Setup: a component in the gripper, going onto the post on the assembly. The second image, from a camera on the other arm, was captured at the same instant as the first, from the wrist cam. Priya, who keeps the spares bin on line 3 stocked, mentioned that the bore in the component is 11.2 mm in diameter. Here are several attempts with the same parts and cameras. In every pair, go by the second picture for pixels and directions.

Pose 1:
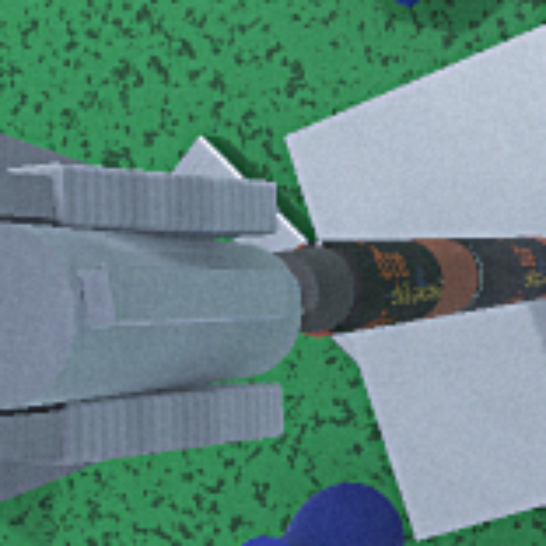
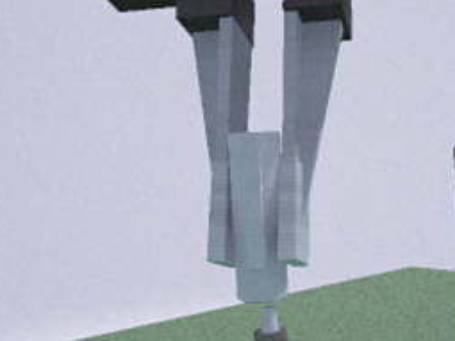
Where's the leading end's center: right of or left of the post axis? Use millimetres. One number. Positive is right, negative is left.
-1
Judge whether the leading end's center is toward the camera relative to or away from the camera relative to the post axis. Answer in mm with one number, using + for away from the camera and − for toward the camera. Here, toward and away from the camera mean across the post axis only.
1
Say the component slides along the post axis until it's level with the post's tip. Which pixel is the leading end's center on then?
[263, 306]

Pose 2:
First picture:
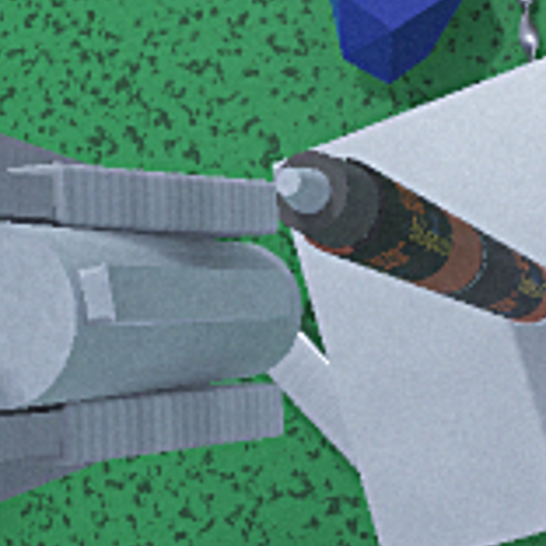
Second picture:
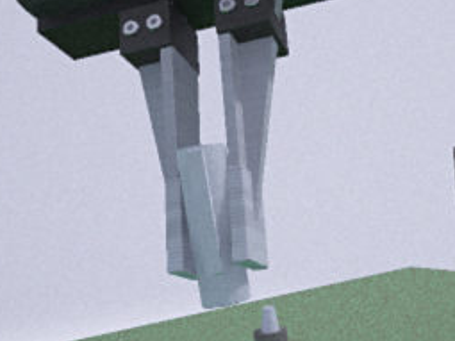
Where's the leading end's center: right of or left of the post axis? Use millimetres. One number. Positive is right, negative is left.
-11
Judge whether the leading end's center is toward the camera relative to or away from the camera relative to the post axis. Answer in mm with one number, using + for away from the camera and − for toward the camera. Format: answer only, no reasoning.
9
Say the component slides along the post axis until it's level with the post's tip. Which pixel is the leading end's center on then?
[227, 305]

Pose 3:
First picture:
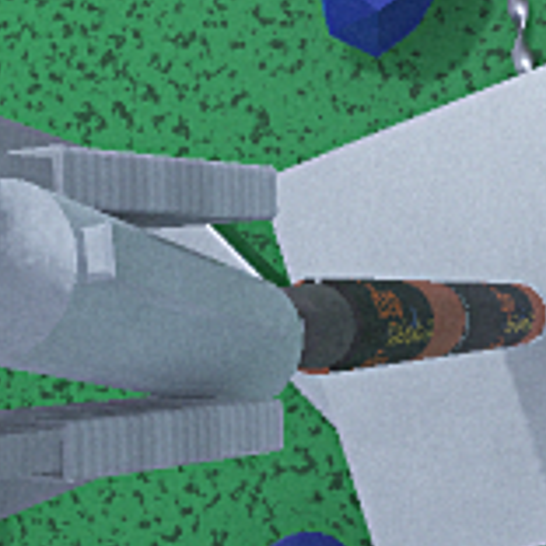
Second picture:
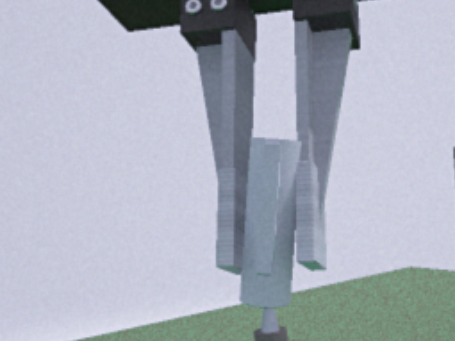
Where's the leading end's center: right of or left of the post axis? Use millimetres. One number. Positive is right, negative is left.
-1
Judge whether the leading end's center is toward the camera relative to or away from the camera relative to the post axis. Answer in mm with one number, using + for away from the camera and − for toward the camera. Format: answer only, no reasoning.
2
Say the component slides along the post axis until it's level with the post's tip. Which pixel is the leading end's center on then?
[265, 305]

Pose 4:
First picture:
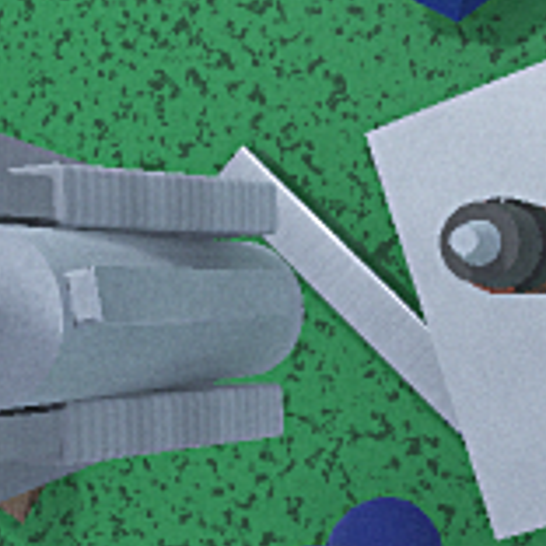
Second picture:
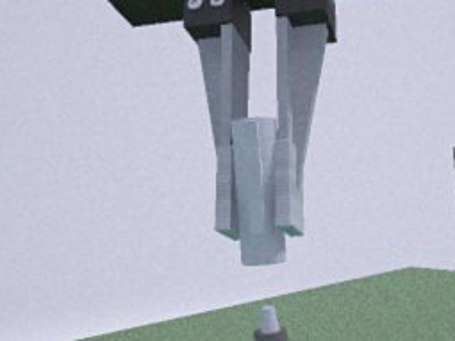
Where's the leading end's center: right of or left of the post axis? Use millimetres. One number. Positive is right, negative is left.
0
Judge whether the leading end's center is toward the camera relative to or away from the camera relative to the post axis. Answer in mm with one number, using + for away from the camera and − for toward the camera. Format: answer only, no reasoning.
22
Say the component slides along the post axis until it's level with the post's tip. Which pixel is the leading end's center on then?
[266, 291]

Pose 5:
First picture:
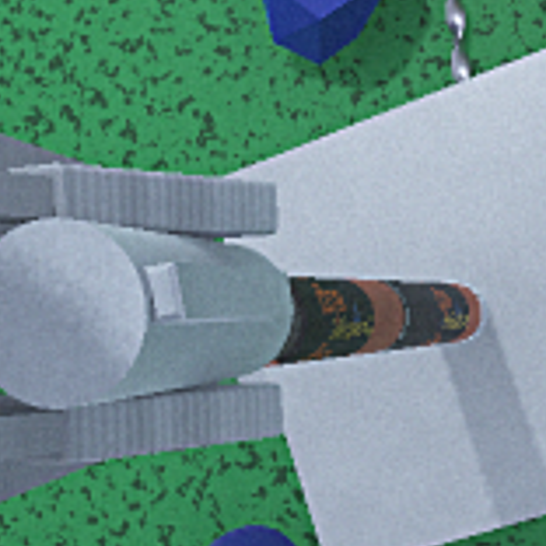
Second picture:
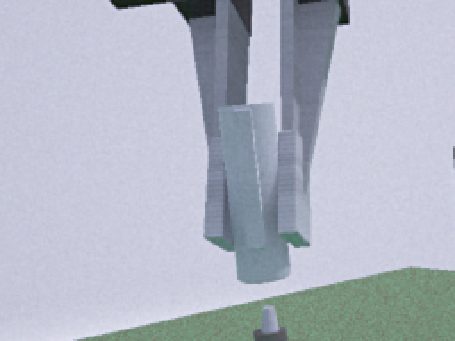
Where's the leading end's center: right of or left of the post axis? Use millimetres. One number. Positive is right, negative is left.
0
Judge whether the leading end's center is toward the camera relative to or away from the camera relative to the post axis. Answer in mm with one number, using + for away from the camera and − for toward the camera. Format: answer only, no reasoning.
-6
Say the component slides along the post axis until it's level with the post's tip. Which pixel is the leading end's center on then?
[267, 312]

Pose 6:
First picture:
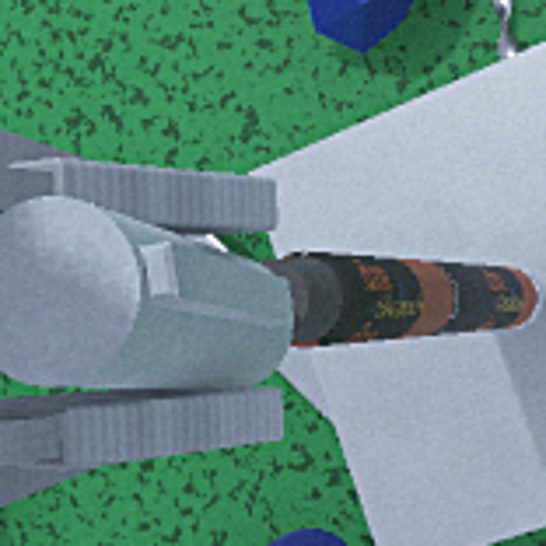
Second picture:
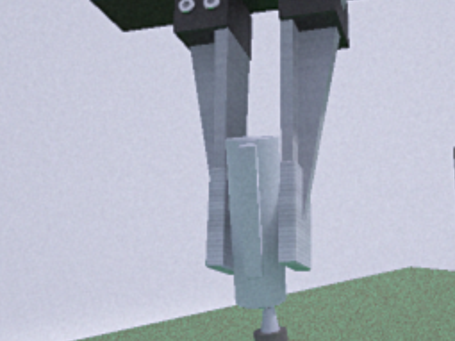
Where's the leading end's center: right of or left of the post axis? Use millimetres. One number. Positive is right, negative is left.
-2
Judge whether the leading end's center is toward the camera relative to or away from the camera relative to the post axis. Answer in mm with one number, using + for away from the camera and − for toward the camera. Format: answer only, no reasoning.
2
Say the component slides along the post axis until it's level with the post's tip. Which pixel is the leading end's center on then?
[261, 306]
